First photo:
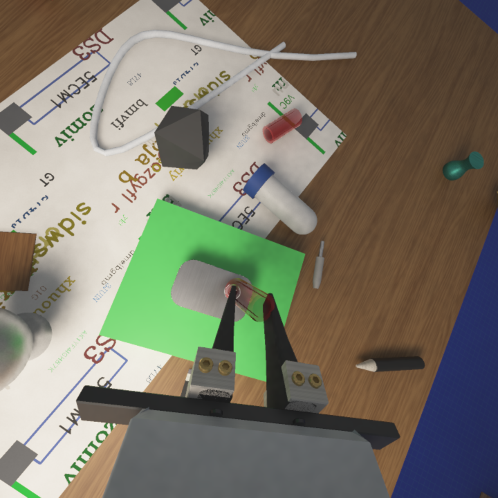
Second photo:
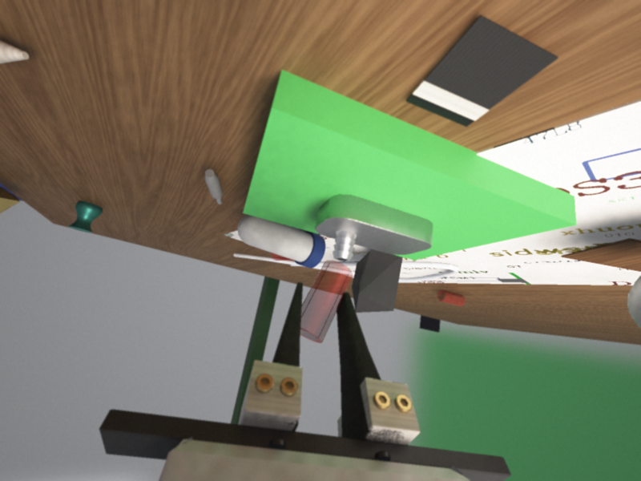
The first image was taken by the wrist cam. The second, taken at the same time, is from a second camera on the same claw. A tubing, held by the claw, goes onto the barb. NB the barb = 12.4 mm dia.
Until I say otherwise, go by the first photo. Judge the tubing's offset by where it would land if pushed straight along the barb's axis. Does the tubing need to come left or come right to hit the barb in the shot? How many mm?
Left, 0.9 mm
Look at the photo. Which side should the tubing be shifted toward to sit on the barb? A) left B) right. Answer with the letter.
A
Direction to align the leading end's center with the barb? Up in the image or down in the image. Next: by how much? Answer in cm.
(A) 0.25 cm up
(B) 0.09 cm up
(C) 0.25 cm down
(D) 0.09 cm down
C
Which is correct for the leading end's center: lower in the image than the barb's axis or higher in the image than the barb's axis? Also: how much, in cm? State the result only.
higher, 0.25 cm
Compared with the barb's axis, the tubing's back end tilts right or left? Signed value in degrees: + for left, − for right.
-16
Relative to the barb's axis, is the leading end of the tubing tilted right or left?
left
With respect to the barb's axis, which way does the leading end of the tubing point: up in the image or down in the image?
up
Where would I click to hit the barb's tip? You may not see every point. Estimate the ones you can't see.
(233, 292)
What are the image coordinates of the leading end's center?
(235, 289)
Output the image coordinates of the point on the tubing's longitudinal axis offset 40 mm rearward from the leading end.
(261, 307)
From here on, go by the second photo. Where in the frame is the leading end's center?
(338, 268)
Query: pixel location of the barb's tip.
(342, 259)
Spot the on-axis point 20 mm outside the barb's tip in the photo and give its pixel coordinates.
(336, 294)
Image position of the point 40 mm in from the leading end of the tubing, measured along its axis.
(307, 333)
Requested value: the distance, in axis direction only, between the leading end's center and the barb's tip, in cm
0.53 cm
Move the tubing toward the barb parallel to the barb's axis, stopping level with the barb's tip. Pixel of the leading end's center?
(340, 260)
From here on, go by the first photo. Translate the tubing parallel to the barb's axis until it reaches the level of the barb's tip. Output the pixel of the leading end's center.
(234, 289)
